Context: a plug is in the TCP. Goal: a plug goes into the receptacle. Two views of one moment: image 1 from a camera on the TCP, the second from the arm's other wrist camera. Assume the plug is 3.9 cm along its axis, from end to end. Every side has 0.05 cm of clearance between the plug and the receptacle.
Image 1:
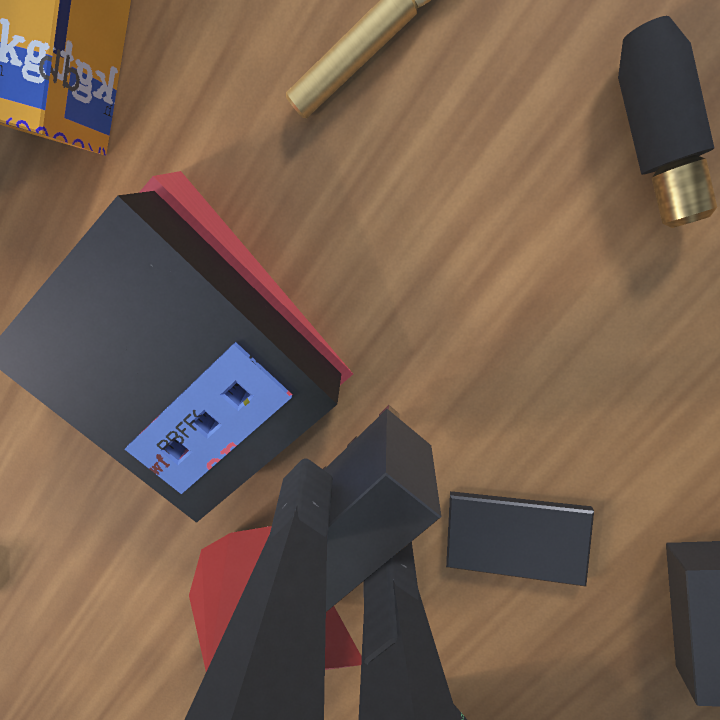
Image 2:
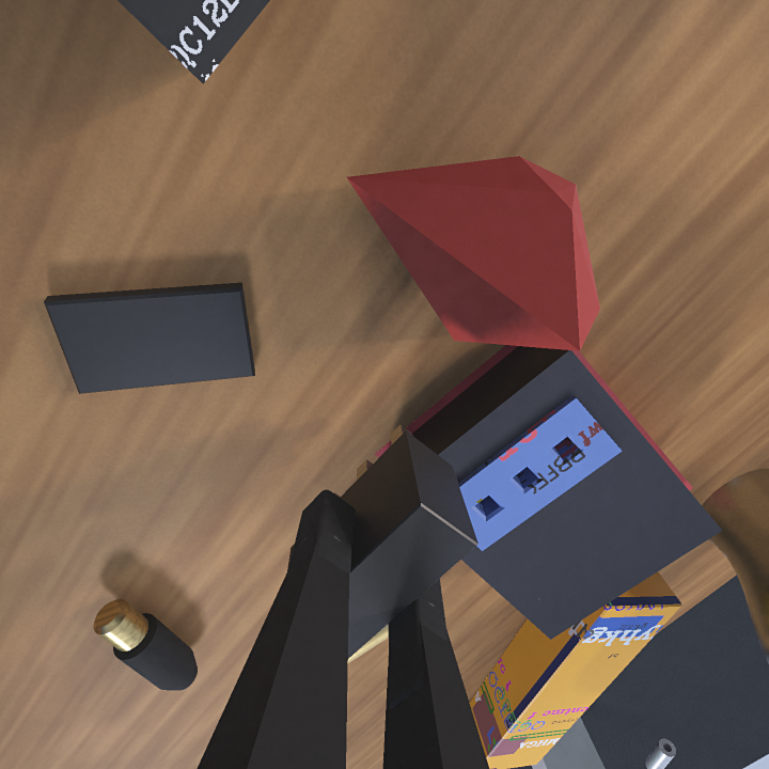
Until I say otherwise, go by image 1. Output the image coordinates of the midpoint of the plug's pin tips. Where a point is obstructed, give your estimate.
x=357, y=444
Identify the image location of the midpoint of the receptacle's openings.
x=205, y=424
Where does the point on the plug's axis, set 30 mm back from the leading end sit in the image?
x=347, y=523
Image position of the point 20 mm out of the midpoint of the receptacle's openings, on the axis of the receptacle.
x=177, y=469
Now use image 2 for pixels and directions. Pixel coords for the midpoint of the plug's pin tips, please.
x=367, y=468
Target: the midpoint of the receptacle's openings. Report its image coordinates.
x=526, y=479
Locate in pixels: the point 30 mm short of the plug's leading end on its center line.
x=372, y=556
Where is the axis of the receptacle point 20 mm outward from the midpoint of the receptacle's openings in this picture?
x=551, y=532
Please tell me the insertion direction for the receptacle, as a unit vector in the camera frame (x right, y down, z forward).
[-0.02, -0.38, 0.92]
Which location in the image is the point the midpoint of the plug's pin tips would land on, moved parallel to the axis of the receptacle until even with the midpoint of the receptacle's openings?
x=367, y=464
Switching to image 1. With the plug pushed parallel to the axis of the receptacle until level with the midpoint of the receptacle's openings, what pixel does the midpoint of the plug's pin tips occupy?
x=357, y=441
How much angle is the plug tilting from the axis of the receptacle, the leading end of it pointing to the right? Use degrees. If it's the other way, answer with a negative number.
2
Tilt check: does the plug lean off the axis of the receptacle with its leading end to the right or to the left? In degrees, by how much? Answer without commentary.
Right, 2°
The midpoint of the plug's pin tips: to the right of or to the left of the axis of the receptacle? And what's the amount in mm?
Right, 38 mm
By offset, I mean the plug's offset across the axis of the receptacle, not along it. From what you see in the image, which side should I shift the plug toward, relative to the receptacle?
The left
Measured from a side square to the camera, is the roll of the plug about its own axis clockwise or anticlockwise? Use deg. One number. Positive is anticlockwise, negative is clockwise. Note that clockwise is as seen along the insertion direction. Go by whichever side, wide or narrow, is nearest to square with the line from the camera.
-35
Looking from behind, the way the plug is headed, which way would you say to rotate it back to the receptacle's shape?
Clockwise.
